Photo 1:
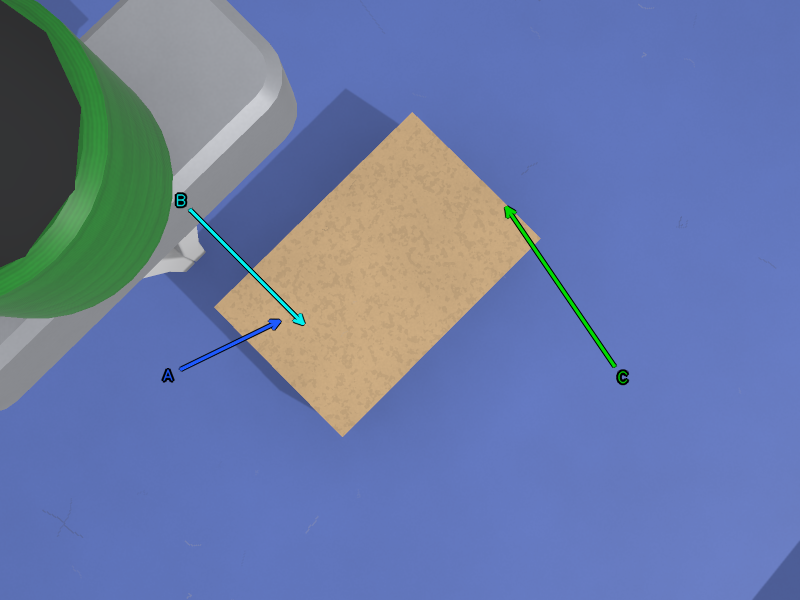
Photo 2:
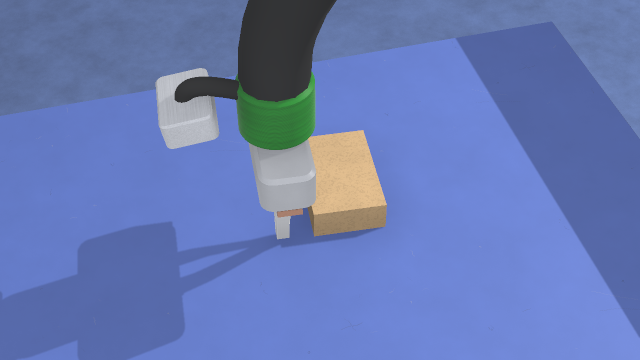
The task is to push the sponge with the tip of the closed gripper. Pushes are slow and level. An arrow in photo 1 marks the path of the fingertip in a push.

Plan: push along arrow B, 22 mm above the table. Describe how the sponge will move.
It slides, and turns counterclockwise by about 25° (seen from above).
